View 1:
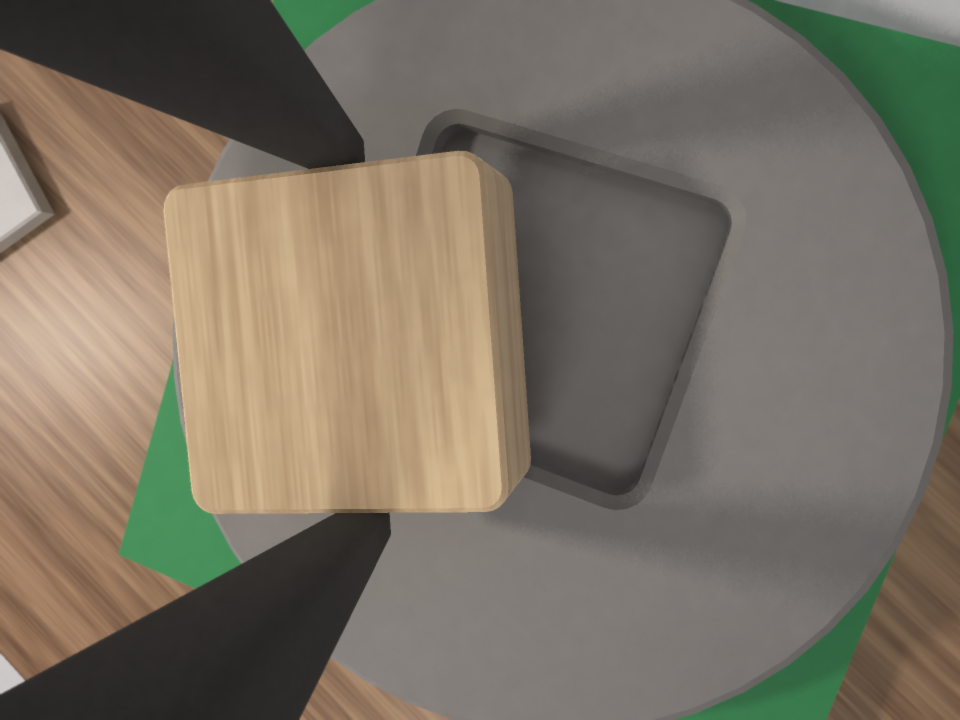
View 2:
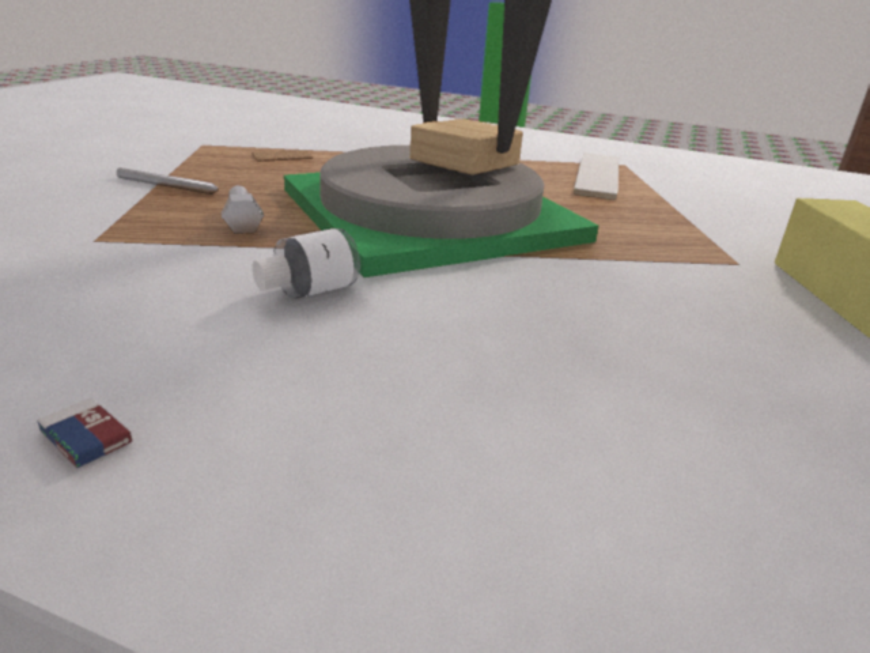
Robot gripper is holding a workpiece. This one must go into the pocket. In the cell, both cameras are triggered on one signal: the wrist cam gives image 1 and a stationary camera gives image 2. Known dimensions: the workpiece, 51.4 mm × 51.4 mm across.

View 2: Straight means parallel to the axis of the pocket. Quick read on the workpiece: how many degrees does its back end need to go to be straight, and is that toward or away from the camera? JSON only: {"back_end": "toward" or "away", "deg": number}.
{"back_end": "toward", "deg": 2}
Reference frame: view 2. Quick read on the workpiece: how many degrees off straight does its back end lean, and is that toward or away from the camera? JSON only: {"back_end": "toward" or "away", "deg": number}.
{"back_end": "away", "deg": 2}
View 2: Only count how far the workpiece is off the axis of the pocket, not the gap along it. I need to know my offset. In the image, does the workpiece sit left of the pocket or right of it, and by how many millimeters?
Right of it, 14.6 mm
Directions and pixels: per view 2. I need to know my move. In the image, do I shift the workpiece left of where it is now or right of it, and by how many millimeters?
Left of it, 14.6 mm
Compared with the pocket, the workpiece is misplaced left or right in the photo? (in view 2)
Right
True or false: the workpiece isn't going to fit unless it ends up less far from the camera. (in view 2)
True
